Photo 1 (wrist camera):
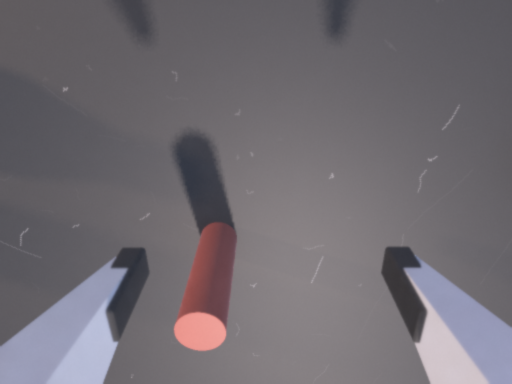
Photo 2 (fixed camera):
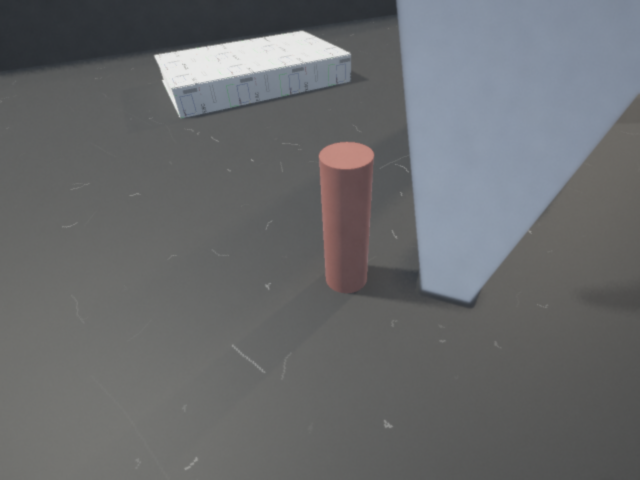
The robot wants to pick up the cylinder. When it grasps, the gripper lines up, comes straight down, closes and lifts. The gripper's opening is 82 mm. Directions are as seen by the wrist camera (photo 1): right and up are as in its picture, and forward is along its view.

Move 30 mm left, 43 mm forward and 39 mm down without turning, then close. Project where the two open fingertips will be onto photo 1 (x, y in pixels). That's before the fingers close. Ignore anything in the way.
(111, 325) and (285, 325)

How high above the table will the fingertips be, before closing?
71 mm

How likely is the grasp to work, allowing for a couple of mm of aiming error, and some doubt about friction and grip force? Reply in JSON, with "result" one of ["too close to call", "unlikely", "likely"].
{"result": "likely"}
